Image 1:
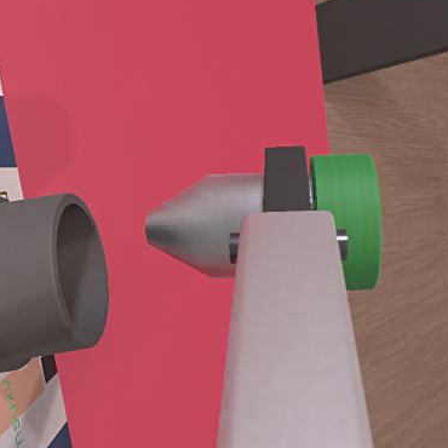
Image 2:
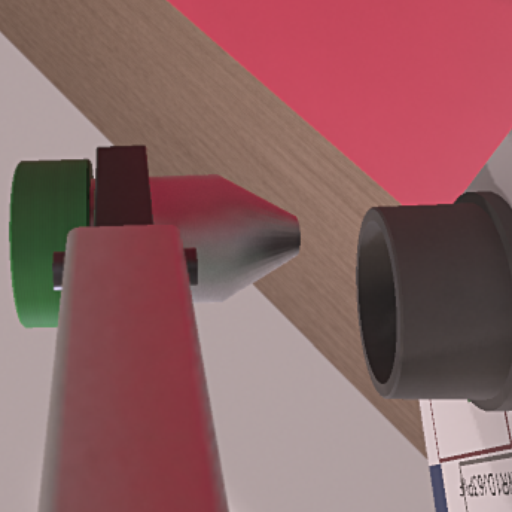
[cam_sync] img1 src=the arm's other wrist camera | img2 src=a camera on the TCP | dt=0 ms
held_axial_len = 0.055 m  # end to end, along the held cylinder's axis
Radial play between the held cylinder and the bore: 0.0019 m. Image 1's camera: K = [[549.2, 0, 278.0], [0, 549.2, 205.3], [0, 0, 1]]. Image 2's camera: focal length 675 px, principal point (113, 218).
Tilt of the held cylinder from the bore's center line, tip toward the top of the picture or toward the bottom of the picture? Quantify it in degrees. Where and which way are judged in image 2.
0°
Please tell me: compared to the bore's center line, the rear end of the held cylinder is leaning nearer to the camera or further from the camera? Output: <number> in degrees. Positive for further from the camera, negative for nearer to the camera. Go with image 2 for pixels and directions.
-8
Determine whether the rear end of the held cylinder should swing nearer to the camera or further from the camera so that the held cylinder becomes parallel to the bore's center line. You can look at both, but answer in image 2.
Further
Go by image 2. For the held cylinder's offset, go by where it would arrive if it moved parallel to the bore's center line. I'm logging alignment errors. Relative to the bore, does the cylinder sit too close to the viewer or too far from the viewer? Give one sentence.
It sits too far from the viewer.
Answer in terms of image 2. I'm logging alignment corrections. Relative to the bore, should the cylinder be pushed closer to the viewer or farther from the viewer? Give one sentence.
It should be pushed closer to the viewer.
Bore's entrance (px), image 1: (83, 268)
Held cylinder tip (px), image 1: (149, 228)
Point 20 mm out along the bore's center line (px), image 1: (173, 254)
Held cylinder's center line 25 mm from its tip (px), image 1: (249, 225)
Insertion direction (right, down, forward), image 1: [-0.99, 0.16, -0.02]
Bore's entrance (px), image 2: (375, 301)
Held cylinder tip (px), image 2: (295, 235)
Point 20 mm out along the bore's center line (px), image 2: (263, 303)
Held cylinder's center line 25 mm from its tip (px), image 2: (171, 239)
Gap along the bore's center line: 13 mm
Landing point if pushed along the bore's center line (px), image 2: (360, 233)
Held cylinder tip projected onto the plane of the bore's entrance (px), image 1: (99, 236)
